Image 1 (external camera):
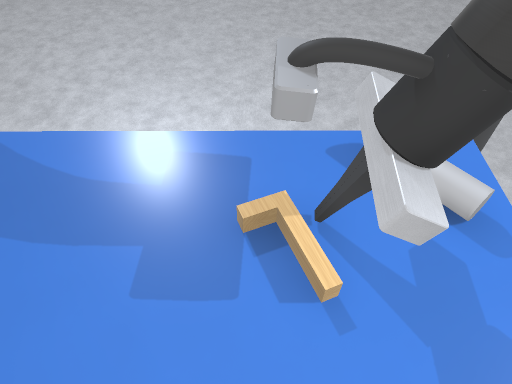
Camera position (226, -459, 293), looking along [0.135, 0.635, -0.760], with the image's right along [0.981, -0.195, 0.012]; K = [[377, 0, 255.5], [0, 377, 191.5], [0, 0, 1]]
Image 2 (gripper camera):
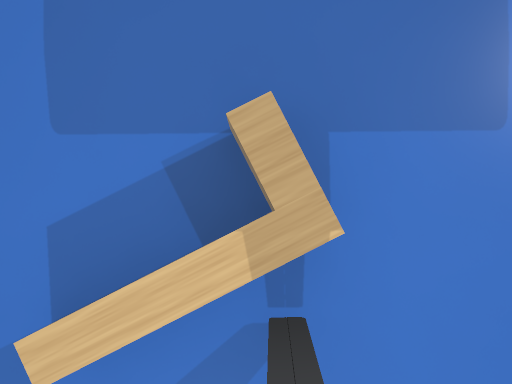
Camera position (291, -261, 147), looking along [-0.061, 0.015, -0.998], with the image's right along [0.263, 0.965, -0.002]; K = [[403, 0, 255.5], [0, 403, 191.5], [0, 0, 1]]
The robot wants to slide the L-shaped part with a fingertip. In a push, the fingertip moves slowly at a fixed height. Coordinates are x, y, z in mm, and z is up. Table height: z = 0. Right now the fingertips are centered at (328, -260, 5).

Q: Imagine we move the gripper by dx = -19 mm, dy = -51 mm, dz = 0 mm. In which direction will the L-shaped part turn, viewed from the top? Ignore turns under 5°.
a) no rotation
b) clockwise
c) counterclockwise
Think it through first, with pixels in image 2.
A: The push goes from (286, 322) to (128, 307).
In image 2, it goes mostly left.
The center of mass is at (207, 250).
The push's line passes below the center of mass.
Pushing left, below the center of mass, turns it clockwise.
Answer: b

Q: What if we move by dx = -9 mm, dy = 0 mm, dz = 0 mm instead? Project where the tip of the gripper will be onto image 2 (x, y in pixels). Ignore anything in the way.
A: (279, 296)
